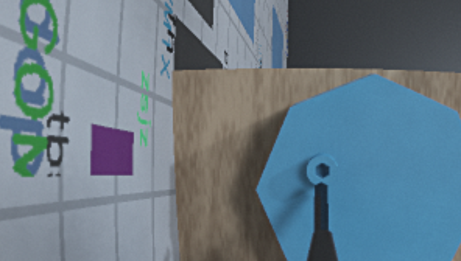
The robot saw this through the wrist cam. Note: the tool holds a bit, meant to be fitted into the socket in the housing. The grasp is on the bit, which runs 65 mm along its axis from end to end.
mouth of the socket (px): (322, 170)
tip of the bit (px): (321, 188)
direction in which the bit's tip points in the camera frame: [0.00, -0.61, 0.79]
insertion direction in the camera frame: [0.01, -0.27, 0.96]
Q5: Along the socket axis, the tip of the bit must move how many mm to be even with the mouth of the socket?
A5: Can't tell exactly from nearly end-on: probably 0 to 20 mm. A look from the side would settle it.
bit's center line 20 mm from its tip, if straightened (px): (320, 200)
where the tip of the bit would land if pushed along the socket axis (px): (321, 184)
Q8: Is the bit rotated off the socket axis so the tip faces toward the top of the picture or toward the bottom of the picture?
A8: up
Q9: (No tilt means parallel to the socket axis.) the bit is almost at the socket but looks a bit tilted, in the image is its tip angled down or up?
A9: its tip is angled up.
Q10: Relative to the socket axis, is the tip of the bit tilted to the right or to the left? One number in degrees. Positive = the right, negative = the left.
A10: -1
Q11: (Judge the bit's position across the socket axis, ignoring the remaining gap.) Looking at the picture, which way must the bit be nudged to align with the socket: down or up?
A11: Up
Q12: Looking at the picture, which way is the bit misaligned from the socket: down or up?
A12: Down
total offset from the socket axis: 5 mm
